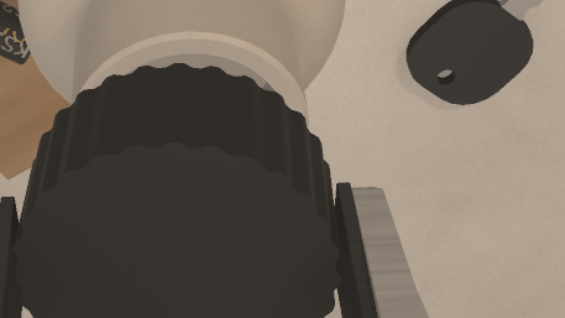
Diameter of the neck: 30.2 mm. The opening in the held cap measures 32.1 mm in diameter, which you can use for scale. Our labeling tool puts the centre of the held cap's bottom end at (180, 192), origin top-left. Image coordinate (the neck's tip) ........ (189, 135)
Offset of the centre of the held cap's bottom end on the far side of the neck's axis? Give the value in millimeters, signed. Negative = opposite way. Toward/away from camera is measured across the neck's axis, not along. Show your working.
Leading end at (180, 192), neck at (189, 135)
Gap along the axis ≈ 11.1 mm
Pushed straight on, it lands at (177, 134)
Its miss has a component of 1.4 px to the near side
Scale that way ≈ 6.27 px/mm
Offset = 1.4 / 6.27 = 0.2 mm
Final answer: -0.2

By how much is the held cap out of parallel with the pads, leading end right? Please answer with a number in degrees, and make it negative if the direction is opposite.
4

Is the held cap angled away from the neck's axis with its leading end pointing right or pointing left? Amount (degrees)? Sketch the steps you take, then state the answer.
Leading end at (180, 192)
10 mm back along its center line: (177, 246)
If it were straight, that would be at (183, 250)
The difference has a component of 5.3 px left
At about 8.9 px/mm, that's 5.3 / 8.9 = 0.6 mm
Its tail end leans asin(0.6 / 10) = 3° that way, so its leading end points right
Final answer: 3° right

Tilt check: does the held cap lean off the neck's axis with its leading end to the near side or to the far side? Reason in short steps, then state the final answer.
Leading end at (180, 192)
10 mm back along its center line: (177, 246)
If it were straight, that would be at (183, 250)
The difference has a component of 4.6 px to the near side
At about 6.47 px/mm, that's 4.6 / 6.47 = 0.7 mm
Its tail end leans asin(0.7 / 10) = 4° that way, so its leading end points to the far side
Final answer: Far side

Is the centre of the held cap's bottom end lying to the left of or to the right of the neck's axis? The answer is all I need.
Left

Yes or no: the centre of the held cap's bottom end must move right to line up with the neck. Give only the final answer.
Yes

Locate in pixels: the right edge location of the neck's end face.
(304, 129)

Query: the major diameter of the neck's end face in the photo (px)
229

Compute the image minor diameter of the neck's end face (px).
181

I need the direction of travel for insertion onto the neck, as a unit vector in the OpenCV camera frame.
[-0.02, -0.66, 0.75]

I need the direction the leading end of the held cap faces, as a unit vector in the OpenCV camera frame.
[0.05, -0.61, 0.79]

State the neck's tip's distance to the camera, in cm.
15.0 cm

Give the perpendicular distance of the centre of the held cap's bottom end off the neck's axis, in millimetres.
1.5
